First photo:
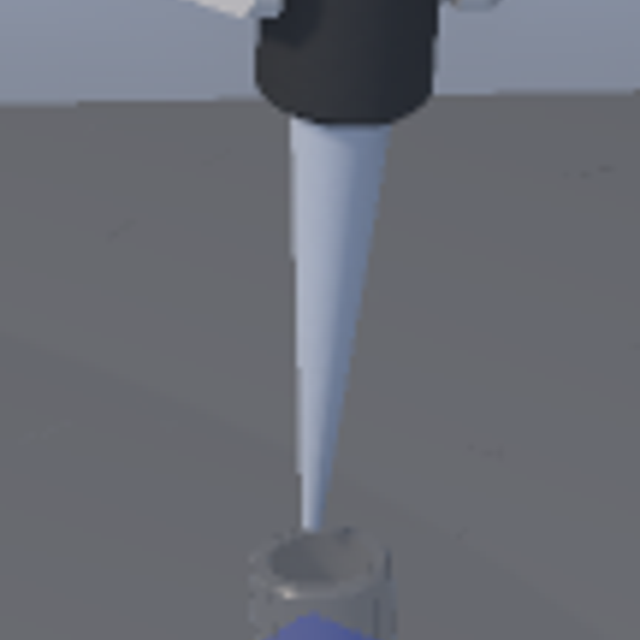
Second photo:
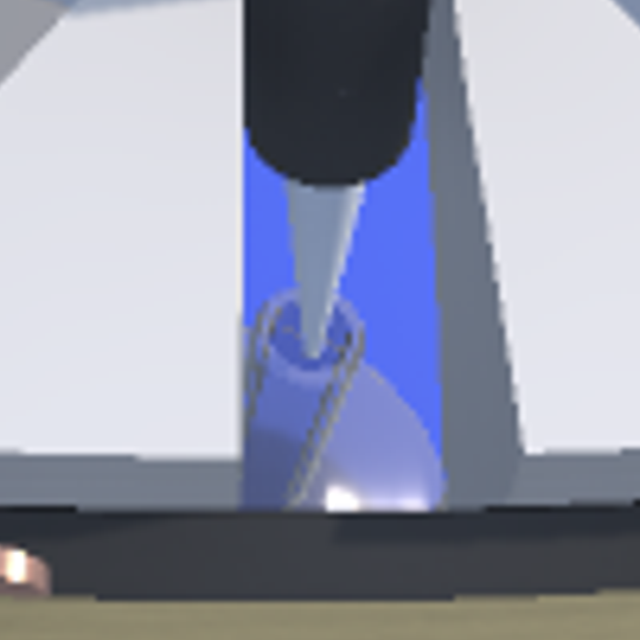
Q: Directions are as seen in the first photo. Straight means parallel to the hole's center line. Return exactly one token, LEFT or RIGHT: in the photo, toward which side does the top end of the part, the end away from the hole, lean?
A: RIGHT

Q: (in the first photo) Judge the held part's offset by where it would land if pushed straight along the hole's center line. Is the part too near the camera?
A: No
